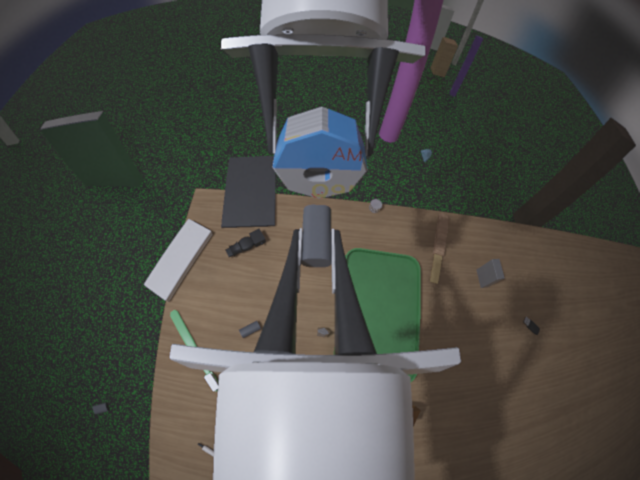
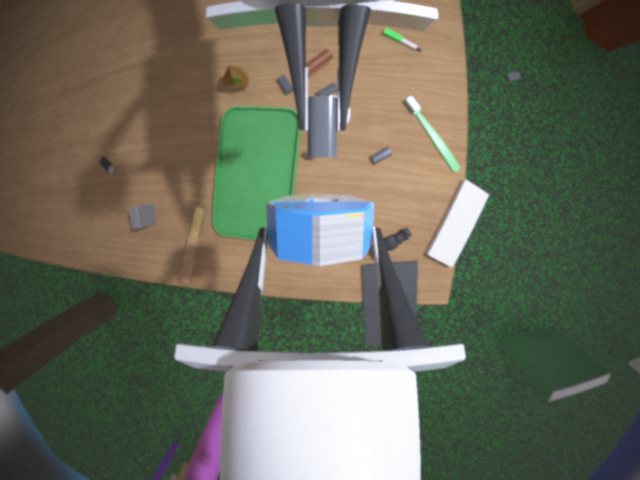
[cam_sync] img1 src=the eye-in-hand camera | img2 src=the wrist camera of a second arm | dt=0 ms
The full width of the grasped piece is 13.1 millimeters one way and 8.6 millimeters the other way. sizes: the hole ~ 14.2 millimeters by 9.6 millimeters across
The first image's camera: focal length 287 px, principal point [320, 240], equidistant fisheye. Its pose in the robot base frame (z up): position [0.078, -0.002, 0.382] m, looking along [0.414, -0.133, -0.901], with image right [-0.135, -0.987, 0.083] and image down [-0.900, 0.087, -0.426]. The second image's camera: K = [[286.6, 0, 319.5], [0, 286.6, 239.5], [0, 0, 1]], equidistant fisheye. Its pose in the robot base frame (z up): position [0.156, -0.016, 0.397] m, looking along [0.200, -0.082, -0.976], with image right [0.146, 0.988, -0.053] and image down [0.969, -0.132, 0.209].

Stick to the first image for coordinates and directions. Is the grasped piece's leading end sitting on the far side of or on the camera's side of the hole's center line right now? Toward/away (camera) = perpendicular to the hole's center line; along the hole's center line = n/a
Far side
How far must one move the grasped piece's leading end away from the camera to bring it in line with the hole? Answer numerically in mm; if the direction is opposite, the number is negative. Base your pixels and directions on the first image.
-4.9
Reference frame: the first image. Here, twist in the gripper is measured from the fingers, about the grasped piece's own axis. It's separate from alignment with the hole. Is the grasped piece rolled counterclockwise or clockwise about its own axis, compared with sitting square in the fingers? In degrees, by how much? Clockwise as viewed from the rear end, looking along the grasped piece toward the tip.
0.0°
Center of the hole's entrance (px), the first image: [317, 174]
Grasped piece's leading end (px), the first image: [317, 210]
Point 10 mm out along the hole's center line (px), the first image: [317, 189]
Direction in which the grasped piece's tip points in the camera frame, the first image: [0.01, -0.86, 0.51]
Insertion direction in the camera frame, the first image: [0.01, -0.86, 0.52]
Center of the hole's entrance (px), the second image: [322, 199]
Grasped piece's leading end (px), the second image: [322, 157]
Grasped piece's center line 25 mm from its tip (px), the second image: [322, 102]
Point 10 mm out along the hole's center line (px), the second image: [322, 177]
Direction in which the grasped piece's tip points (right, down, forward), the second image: [-0.01, 0.96, 0.29]
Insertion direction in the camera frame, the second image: [0.00, 0.95, 0.31]
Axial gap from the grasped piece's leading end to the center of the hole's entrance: 18.6 mm
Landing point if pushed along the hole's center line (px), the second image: [322, 198]
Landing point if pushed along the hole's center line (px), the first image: [317, 181]
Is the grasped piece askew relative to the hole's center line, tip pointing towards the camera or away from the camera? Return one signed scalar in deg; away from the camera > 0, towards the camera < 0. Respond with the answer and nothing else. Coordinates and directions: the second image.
-0.8
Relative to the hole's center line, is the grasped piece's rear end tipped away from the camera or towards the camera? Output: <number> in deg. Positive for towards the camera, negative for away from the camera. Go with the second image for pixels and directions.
-0.8
